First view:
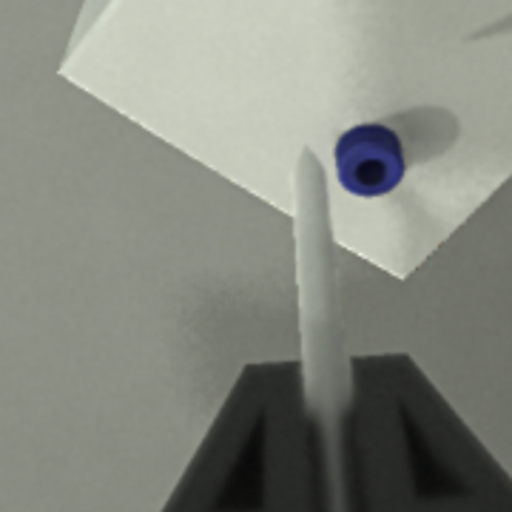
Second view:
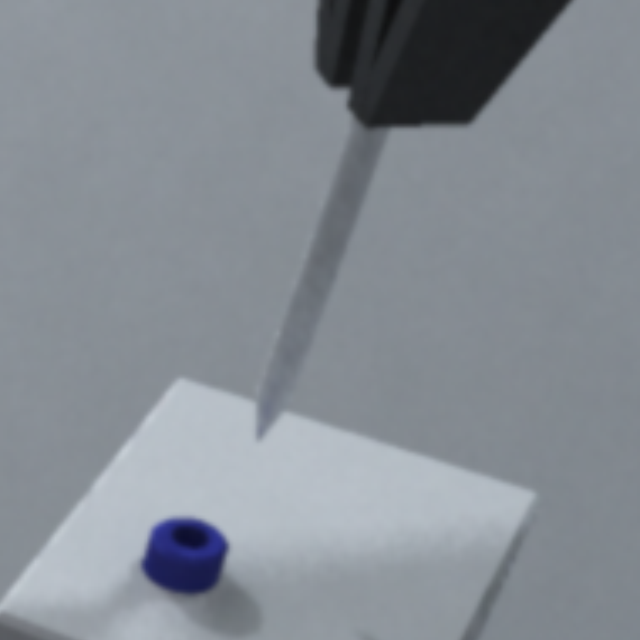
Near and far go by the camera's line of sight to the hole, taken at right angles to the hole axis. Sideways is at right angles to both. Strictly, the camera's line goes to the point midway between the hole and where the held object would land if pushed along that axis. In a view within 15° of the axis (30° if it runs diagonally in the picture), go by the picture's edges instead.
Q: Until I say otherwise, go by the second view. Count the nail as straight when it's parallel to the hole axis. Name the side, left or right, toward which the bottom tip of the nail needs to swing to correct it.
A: right
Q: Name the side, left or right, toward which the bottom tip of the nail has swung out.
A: left
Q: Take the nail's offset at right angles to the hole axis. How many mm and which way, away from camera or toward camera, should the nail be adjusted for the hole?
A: 8 mm toward the camera.
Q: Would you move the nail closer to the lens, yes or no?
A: Yes
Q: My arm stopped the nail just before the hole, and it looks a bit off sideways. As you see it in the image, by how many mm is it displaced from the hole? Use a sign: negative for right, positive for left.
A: -3 mm
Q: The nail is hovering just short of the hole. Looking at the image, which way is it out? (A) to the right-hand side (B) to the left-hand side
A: A
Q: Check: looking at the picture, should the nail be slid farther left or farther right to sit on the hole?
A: Farther left
